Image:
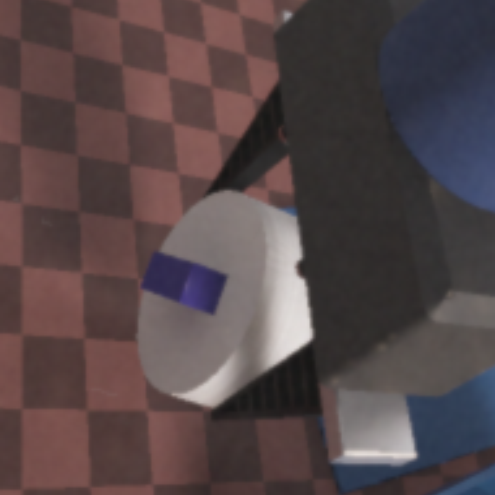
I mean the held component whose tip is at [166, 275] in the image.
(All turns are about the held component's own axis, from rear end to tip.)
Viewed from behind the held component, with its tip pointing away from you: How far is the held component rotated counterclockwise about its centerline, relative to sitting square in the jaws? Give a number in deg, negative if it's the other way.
31.8
